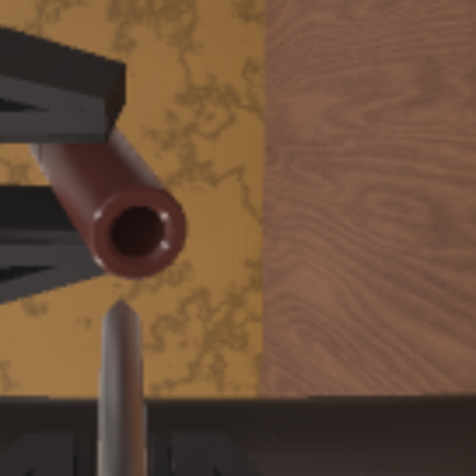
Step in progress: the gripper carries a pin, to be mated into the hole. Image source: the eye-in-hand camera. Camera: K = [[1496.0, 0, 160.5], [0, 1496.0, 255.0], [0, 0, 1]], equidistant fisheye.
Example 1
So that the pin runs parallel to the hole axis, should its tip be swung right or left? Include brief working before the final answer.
Tip at [121, 301]
30 mm back along its center line: [122, 423]
If it were straight, that would be at [198, 427]
The difference has a component of 74.5 px left
At about 10.46 px/mm, that's 74.5 / 10.46 = 7.1 mm
Its back end leans asin(7.1 / 30) = 14° that way, so its tip points right
Final answer: left
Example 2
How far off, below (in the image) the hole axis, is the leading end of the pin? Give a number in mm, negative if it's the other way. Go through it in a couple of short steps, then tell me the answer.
Tip at [121, 301], hole at [139, 234]
Gap along the axis ≈ 0.2 mm
Pushed straight in, it lands at [121, 300]
Its miss has a component of 64.4 px down in the image
Scale that way ≈ 8.36 px/mm
Offset = 64.4 / 8.36 = 7.7 mm
Final answer: 7.7
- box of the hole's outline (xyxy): [112, 208, 166, 260]
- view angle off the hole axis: 26 degrees
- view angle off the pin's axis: 22 degrees
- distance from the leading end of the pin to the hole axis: 8.0 mm
